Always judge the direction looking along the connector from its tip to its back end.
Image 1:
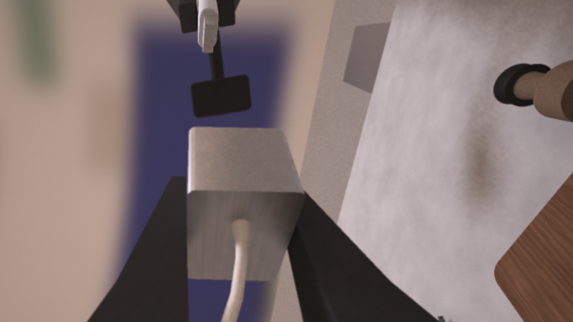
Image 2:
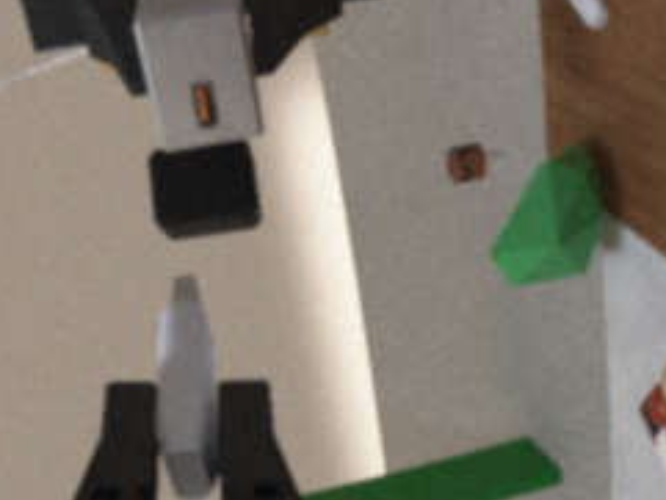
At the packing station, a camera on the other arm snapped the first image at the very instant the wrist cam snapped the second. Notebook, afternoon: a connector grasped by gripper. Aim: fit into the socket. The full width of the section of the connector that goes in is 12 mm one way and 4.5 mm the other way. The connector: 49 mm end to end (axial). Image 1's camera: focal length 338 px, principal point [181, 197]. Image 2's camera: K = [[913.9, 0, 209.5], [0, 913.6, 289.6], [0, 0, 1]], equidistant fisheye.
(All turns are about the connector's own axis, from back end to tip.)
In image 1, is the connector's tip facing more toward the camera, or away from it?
Toward

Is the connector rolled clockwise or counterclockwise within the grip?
Clockwise

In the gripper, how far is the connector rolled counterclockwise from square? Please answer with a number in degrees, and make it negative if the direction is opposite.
-11
